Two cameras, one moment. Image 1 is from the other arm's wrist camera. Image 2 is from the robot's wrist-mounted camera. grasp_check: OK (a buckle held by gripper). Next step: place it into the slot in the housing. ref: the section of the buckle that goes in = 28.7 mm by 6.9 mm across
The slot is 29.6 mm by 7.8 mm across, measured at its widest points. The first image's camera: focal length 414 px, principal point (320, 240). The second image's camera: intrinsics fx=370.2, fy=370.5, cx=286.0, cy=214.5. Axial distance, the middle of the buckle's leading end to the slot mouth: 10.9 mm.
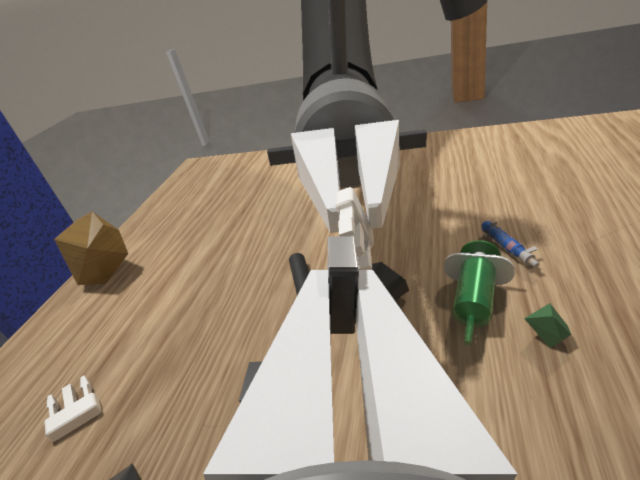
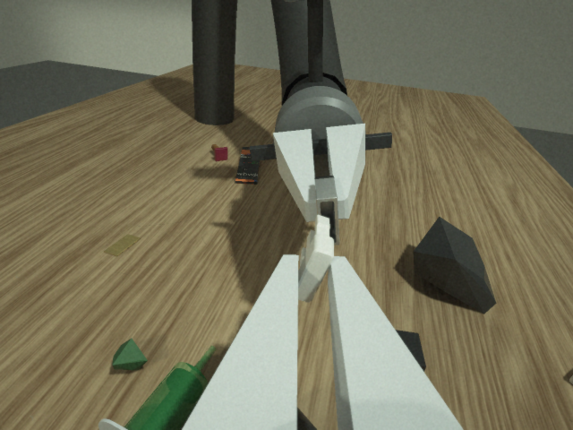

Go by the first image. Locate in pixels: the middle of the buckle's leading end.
(355, 252)
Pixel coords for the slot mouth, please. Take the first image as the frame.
(340, 266)
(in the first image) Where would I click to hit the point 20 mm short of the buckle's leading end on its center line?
(355, 228)
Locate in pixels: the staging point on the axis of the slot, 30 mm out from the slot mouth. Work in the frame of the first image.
(337, 232)
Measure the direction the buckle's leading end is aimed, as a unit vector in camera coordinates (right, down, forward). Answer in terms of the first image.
[-0.06, 0.59, -0.80]
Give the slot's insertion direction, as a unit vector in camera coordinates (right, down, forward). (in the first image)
[0.00, 0.54, -0.84]
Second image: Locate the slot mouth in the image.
(328, 223)
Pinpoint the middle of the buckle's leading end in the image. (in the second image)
(314, 235)
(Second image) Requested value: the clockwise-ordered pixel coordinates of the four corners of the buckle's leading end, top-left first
(317, 214), (329, 218), (312, 254), (301, 251)
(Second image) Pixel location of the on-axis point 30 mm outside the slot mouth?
(332, 257)
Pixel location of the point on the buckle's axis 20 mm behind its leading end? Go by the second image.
(313, 257)
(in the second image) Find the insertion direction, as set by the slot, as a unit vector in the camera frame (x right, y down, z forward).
[0.03, -0.56, 0.83]
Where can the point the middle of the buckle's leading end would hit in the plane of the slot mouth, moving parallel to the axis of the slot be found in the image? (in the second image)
(314, 223)
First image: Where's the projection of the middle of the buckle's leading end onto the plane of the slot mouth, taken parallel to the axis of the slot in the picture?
(357, 266)
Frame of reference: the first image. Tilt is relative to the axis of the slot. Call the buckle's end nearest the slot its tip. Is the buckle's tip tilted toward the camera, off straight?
No.
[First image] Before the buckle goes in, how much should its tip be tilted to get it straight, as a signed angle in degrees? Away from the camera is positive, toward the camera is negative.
-3°
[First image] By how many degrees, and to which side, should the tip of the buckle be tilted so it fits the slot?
4° to the right
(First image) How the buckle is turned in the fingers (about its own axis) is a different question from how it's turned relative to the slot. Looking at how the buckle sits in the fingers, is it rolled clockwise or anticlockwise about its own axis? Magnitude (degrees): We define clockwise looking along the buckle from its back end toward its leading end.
17 deg clockwise
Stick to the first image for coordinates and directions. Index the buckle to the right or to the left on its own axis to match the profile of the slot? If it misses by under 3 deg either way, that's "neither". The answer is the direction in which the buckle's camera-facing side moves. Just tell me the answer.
Right
